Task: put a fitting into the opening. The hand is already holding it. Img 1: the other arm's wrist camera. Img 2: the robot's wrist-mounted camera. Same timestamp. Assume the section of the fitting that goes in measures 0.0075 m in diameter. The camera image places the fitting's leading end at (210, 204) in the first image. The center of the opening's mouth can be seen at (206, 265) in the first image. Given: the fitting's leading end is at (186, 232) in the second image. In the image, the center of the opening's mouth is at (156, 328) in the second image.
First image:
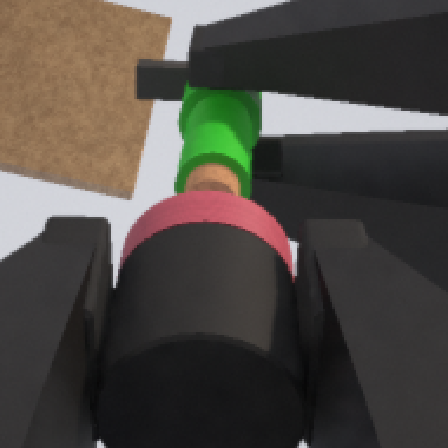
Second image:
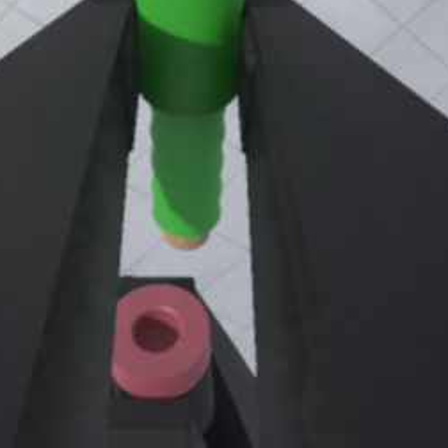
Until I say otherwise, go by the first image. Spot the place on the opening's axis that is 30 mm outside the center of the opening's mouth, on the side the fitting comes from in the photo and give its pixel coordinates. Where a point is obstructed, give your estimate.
(211, 142)
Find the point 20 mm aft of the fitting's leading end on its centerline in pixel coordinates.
(217, 146)
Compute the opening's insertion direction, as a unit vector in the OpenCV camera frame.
[-0.03, 0.55, -0.84]
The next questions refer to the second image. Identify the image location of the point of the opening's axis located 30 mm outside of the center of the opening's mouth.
(142, 206)
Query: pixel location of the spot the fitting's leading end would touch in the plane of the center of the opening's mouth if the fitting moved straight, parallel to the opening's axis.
(193, 329)
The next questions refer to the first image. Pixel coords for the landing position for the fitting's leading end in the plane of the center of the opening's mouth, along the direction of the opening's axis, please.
(206, 313)
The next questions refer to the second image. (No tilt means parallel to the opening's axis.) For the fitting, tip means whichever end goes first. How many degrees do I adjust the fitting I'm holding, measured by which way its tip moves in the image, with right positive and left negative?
3.3°
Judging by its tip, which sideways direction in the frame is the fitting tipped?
Left
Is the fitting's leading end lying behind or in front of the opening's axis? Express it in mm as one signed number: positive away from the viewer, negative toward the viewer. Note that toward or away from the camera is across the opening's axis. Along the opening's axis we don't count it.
-0.9
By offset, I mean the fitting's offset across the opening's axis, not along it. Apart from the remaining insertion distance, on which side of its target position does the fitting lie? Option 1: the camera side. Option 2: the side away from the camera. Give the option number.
1
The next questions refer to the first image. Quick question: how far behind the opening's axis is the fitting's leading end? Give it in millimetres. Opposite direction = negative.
6.4
